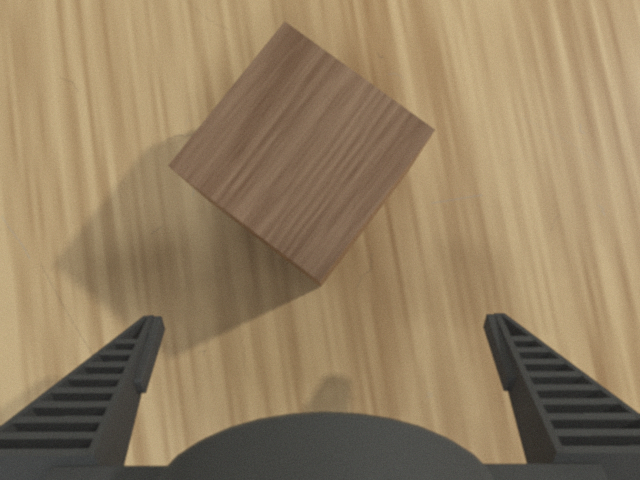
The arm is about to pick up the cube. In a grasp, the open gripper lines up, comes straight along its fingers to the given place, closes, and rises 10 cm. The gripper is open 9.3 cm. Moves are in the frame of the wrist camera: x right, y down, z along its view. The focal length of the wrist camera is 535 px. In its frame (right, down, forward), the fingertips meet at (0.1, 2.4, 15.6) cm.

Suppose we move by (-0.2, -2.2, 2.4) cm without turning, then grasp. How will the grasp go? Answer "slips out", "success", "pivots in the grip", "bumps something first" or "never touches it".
slips out
